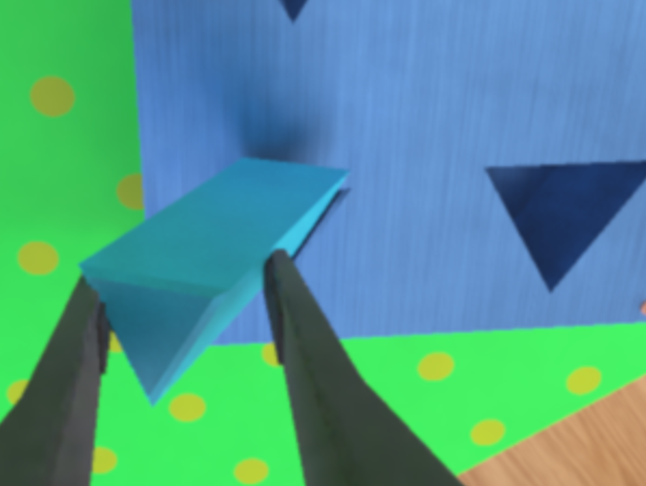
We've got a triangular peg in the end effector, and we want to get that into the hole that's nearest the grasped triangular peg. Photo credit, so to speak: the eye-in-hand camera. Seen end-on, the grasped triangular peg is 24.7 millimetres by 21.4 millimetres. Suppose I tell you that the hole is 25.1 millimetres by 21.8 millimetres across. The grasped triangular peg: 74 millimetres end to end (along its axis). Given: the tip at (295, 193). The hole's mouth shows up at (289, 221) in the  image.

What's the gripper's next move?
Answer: Swing the triangular peg's tail end 21 degrees right and 19 degrees away from the camera, pivoting on its tip. Move the triangular peg 3.0 mm left and 10.9 mm away from the camera. Then push it straight in.

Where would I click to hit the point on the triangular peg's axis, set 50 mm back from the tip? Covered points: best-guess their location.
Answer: (210, 269)

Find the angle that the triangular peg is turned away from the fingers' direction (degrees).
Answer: 25 degrees

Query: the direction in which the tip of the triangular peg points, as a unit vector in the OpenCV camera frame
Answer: [0.35, -0.23, 0.91]

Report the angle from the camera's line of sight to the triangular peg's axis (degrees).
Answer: 23 degrees

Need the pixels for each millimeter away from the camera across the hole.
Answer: 3.6

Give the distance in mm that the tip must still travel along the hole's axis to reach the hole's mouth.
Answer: 6.7 mm

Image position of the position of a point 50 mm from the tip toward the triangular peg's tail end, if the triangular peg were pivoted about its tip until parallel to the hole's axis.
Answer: (333, 334)

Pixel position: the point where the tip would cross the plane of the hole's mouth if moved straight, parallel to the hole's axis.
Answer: (292, 179)

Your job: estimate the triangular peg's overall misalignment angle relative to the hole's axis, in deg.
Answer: 28 degrees
